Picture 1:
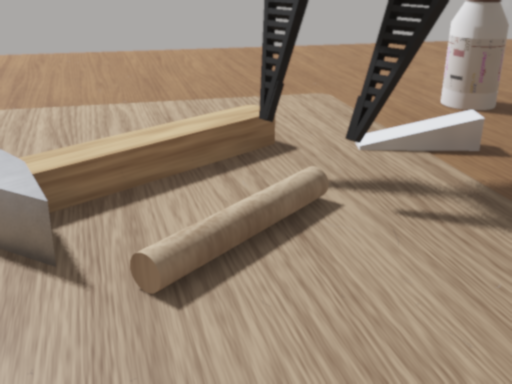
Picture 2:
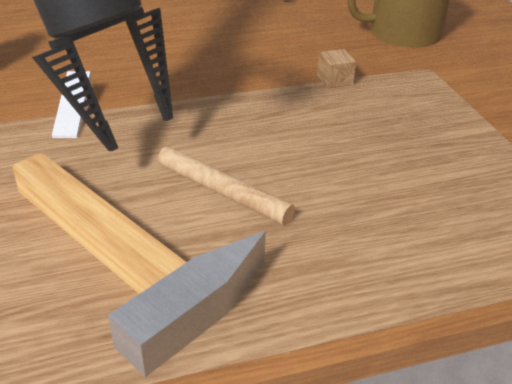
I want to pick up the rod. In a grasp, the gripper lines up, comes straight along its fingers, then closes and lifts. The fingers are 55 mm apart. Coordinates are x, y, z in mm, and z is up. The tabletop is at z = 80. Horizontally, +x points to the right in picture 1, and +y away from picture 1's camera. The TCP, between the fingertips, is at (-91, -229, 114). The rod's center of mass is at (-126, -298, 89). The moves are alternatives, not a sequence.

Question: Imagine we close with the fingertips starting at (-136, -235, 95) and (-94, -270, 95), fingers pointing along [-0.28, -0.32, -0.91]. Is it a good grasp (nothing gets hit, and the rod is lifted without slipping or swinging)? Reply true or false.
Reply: false

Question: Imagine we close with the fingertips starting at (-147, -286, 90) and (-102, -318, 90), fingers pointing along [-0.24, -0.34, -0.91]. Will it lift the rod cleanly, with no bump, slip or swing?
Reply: Yes

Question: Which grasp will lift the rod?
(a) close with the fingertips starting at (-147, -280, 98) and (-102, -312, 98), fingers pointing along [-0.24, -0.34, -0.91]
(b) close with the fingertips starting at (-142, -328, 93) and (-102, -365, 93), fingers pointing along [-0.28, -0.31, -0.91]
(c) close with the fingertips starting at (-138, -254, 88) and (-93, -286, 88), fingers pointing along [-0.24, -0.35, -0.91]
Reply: (c)

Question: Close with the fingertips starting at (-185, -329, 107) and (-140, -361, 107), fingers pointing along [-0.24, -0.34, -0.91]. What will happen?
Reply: The fingers miss it, and close on air.

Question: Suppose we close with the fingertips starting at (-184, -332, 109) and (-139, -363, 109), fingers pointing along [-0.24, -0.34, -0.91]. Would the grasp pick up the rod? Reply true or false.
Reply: false

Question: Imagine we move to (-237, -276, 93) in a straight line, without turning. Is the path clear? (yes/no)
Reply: no

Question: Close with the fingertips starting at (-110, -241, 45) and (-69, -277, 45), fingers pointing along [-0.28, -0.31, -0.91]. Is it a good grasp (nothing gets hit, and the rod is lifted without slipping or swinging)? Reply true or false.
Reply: false

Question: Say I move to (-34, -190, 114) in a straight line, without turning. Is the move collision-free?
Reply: Yes
